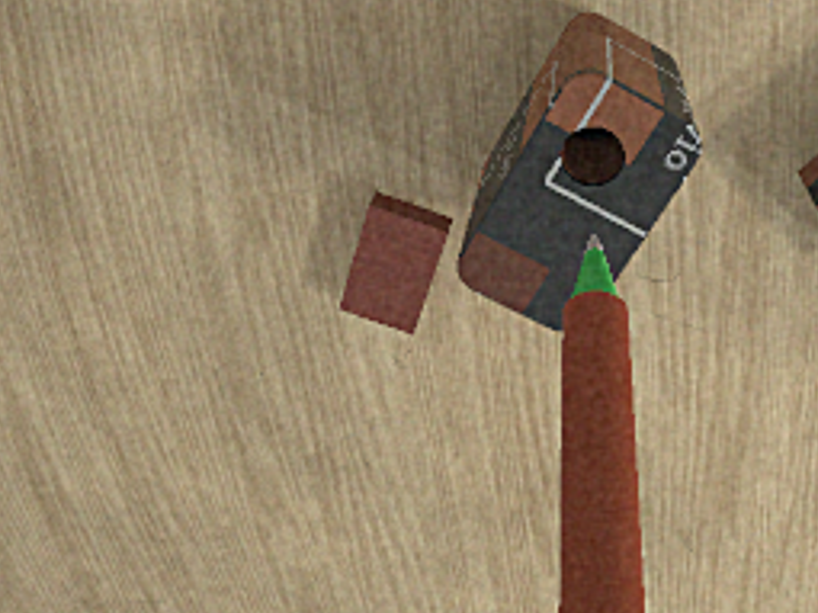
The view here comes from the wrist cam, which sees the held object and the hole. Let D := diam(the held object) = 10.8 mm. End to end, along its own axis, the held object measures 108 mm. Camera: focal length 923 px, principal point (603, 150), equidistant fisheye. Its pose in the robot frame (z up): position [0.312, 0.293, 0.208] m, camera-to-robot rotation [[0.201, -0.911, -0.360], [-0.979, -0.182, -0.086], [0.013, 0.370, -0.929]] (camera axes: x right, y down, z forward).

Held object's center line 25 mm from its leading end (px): (596, 338)
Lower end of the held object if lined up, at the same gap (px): (592, 182)
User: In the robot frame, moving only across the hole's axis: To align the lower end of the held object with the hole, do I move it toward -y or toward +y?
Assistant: +y
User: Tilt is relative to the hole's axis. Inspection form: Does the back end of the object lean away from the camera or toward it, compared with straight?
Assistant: The back end leans 13° away from the camera.
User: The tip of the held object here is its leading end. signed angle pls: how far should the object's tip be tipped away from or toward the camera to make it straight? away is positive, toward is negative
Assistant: +13°
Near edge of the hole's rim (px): (592, 126)
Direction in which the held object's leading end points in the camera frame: [-0.02, -0.58, 0.82]
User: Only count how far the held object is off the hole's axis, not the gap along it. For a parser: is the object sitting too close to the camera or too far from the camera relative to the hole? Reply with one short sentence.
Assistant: It is too far from the camera.
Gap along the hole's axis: 12.0 mm
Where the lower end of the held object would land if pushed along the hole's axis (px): (593, 208)
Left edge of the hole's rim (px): (559, 157)
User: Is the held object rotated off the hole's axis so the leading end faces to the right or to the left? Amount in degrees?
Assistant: 0 degrees
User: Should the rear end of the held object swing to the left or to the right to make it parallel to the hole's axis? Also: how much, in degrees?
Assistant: 0 degrees
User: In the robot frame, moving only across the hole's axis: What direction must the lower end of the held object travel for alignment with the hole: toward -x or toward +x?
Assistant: +x
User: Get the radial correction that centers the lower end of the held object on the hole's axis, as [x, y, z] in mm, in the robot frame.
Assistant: [10.3, 2.3, 0.0]
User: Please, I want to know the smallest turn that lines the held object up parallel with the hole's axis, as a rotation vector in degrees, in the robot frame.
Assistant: [-3, 13, 0]
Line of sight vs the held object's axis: 40 degrees
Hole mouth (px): (592, 156)
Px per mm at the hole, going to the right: 5.4
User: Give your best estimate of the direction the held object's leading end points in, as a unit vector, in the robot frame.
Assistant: [0.23, 0.05, -0.97]
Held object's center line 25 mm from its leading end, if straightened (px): (594, 309)
